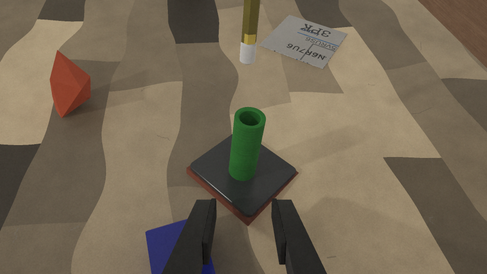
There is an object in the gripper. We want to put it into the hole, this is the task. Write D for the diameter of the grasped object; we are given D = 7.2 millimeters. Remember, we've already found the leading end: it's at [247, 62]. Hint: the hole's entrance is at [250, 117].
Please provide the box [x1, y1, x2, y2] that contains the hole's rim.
[239, 110, 261, 124]
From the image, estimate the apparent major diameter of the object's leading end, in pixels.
11
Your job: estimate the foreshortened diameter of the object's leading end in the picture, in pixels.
5
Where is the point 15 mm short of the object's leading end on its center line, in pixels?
[249, 31]
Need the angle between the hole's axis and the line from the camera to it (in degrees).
48
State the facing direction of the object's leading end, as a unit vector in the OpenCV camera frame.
[-0.07, 0.75, 0.65]
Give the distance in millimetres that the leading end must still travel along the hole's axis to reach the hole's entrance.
22.2 mm
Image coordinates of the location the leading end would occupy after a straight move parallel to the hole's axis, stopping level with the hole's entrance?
[242, 98]
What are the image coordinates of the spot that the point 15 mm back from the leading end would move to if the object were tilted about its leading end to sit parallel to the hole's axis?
[250, 32]
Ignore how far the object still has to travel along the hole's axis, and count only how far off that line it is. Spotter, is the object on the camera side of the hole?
No
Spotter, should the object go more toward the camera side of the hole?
Yes
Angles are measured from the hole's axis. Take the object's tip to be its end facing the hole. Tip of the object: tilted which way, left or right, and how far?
2° to the right
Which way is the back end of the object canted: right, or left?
It's canted left.
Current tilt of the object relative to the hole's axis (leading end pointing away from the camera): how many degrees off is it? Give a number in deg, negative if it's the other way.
-5
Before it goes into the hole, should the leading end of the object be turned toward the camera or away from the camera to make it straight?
away
